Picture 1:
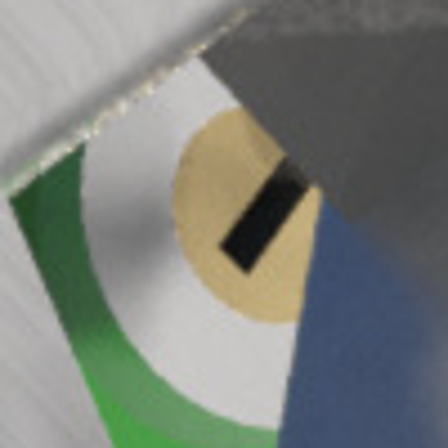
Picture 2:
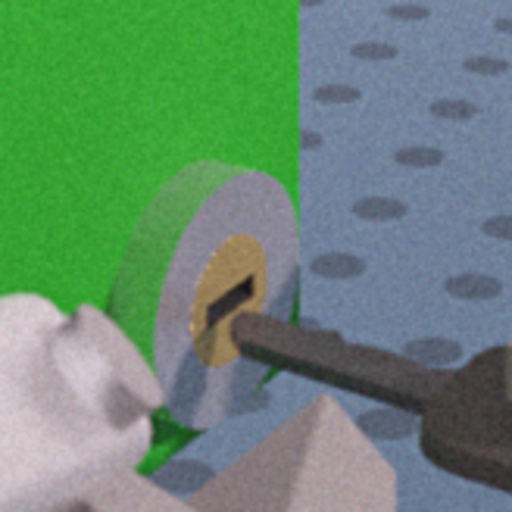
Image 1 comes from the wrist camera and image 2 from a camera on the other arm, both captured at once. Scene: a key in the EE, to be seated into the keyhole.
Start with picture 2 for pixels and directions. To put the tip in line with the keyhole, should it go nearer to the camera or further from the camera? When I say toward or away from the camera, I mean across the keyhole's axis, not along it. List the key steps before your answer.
Picture 2: tip at [235, 323], keyhole at [229, 301]
Picture 1: tip at [303, 164], keyhole at [267, 212]
Let g be the gap along the axis, d the offset away from picture 2's camera, and s the offset downward in picture 2
s ≈ 2.0 mm
In picture 2 it looks 1.2 mm out along the axis: 0.87 g + 0.49 d = 1.2
In picture 1 it looks 3.3 mm out along the axis: 0.62 g - 0.77 d + 0.14 s = 3.3
Solving: g = 2.5 mm, d = -1.9 mm
So: Further

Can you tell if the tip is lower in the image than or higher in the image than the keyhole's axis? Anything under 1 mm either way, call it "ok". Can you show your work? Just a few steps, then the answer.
Tip at [235, 323], keyhole at [229, 301]
Gap along the axis ≈ 2.5 mm
Pushed straight in, it lands at [215, 317]
Its miss has a component of 19.7 px toward the bottom of the picture
Scale that way ≈ 9.93 px/mm
Offset = 19.7 / 9.93 = 2.0 mm
So: Lower

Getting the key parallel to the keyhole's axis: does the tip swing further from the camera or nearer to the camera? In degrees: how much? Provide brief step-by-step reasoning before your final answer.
If it were straight, the key would be seen about 61° from end-on
It's seen about 64° from end-on
Its rear end leans 64 - 61 = 3° further from the camera, so its tip points nearer to the camera
So: Further, 3°
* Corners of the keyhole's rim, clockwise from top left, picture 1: [287, 150], [315, 180], [246, 277], [216, 246]
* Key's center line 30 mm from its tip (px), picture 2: [505, 409]
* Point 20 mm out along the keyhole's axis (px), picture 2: [401, 350]
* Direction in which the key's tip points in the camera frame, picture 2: [-0.88, -0.26, 0.41]
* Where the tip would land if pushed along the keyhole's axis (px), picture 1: [281, 176]
